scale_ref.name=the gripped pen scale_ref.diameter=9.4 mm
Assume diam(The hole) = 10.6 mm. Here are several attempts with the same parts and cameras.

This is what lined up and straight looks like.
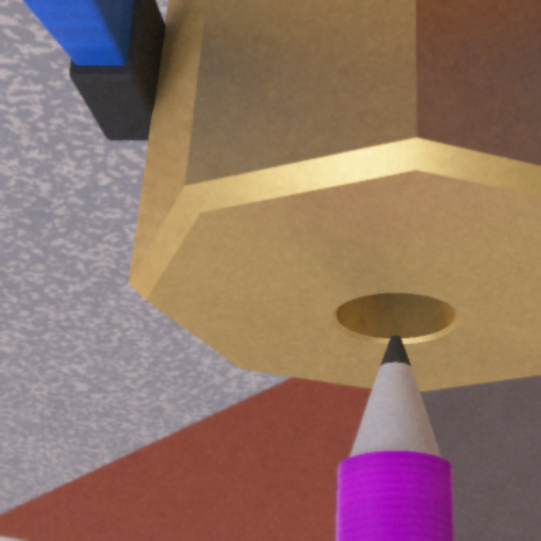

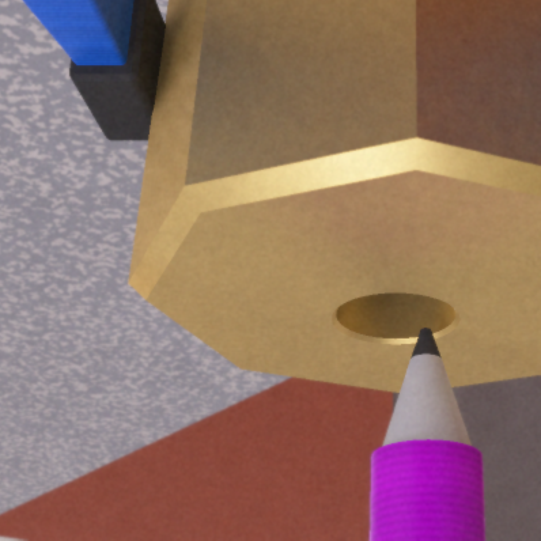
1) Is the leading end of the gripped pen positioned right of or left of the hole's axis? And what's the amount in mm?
right, 2.7 mm
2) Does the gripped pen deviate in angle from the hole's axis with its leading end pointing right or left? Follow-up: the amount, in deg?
0 degrees

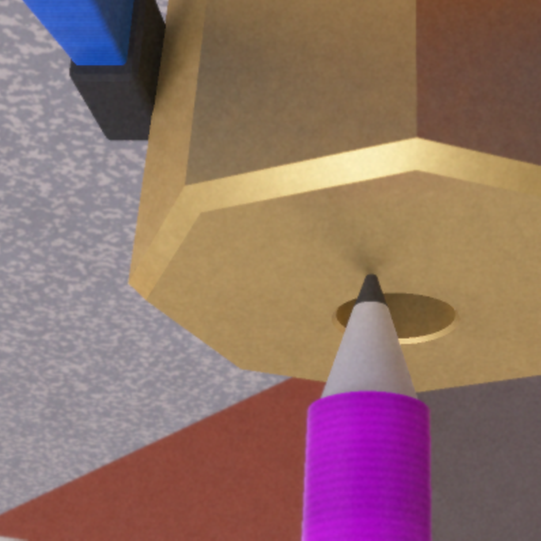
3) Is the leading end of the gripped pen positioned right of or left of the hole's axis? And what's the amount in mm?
left, 2.1 mm
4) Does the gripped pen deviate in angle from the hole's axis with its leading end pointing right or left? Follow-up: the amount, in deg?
0 degrees

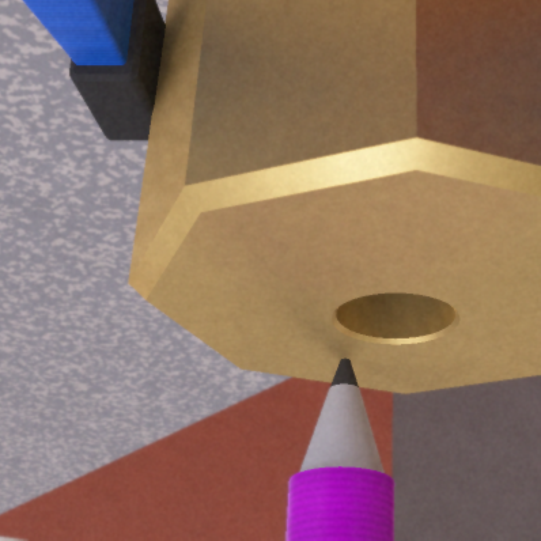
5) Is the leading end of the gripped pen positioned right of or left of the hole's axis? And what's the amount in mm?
left, 4.6 mm
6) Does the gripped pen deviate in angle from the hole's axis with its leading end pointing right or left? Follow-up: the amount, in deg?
0 degrees

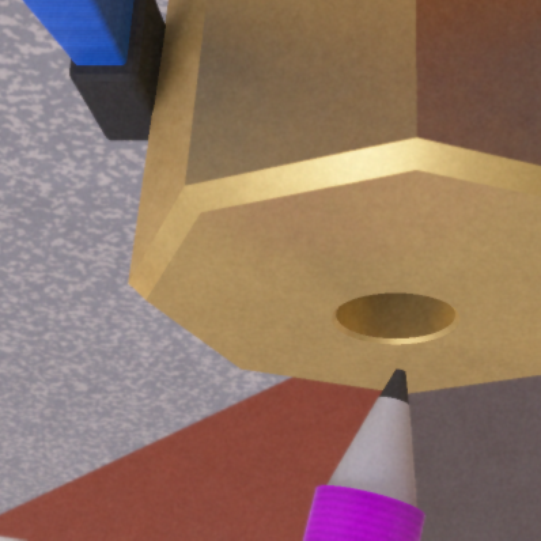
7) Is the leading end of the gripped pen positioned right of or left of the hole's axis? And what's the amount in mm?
right, 0.4 mm
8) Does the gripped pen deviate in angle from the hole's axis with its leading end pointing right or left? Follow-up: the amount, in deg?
right, 13 degrees

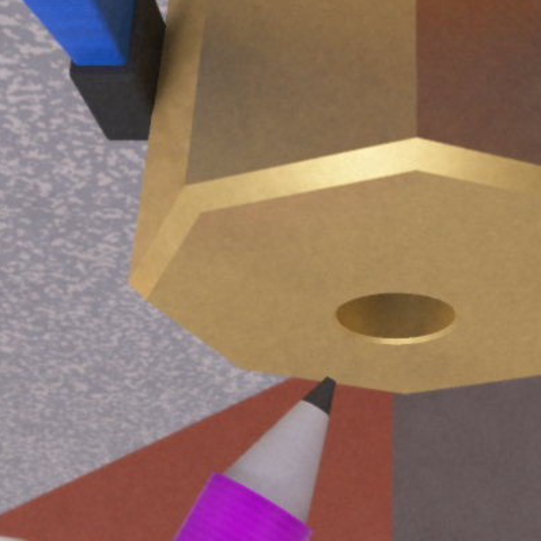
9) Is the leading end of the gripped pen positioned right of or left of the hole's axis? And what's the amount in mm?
left, 5.5 mm
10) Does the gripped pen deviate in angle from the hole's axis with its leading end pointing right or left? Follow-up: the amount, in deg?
right, 28 degrees
